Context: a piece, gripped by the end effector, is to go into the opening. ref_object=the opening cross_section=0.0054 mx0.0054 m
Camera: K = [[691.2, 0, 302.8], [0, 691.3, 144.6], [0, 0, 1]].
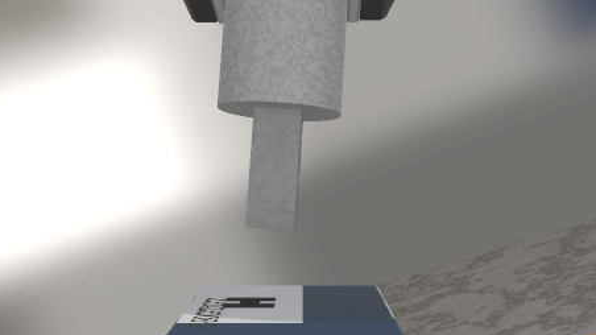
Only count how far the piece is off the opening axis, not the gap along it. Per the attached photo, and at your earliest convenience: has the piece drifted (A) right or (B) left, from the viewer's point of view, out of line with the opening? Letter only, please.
A
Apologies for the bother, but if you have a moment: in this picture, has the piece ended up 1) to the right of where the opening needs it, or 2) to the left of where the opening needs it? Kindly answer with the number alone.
1
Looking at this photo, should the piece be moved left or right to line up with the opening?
It should be moved left.
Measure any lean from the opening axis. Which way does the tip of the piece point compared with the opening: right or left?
Left
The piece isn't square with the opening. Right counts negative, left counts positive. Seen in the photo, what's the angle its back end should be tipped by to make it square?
4°
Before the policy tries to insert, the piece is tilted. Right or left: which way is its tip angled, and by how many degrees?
Left, 4 degrees
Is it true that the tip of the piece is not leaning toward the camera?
No
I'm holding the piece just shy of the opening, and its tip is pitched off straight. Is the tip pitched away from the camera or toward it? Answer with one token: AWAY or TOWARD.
TOWARD
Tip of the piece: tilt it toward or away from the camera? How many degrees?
Away, 5°
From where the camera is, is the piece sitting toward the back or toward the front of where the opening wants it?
front
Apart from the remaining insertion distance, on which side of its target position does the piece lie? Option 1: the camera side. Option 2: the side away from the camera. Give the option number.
1
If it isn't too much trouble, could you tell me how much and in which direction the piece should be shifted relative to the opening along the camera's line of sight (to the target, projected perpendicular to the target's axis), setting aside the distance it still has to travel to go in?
2.3 mm away from the camera
